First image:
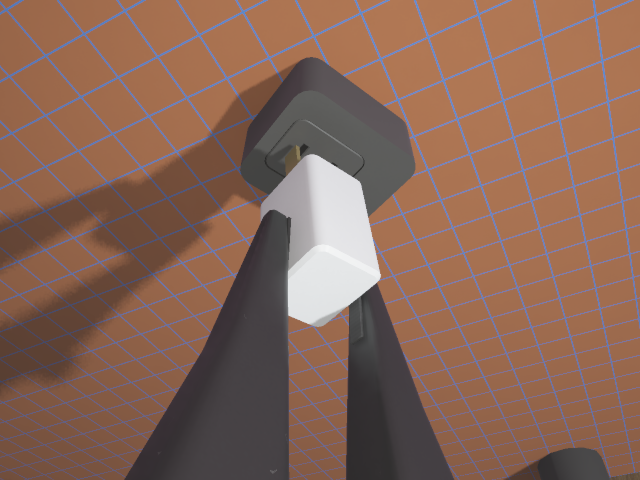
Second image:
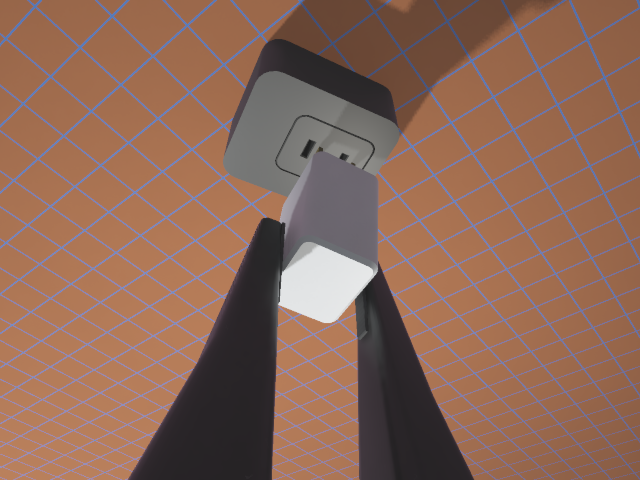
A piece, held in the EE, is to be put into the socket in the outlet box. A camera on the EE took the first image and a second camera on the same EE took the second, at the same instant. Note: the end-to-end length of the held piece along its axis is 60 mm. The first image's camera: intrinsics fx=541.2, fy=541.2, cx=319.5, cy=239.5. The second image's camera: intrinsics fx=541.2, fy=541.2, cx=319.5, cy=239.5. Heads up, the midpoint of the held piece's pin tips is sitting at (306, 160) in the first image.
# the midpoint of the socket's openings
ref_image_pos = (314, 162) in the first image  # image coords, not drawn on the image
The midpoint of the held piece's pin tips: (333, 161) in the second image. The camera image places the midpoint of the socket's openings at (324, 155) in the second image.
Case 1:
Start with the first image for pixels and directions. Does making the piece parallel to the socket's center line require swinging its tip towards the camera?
No

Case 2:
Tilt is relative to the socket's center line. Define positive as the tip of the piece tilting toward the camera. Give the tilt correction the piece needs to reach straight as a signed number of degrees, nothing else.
-2

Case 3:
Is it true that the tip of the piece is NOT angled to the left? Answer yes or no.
no

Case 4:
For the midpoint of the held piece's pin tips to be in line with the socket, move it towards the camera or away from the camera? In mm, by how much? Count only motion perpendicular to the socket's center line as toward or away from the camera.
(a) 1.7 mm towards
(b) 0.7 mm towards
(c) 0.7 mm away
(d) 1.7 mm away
d

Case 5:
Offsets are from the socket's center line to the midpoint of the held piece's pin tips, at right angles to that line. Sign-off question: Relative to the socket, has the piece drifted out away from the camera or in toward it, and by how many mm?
In toward the camera, 1.7 mm

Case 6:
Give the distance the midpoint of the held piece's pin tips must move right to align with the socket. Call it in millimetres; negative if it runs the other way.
2.8
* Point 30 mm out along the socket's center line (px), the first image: (313, 216)
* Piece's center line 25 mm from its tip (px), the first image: (311, 207)
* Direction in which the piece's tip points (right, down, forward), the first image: [-0.08, -0.69, 0.72]
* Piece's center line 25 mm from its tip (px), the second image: (328, 205)
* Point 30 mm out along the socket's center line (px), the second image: (325, 209)
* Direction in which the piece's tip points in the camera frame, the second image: [0.08, -0.66, 0.75]
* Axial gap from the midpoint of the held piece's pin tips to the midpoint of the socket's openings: 1.6 mm
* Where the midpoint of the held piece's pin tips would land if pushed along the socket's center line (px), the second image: (333, 158)
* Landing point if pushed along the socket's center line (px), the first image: (306, 157)

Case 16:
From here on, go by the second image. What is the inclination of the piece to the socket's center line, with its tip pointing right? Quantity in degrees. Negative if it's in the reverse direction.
5

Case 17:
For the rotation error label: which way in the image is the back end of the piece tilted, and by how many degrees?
Left, 5°
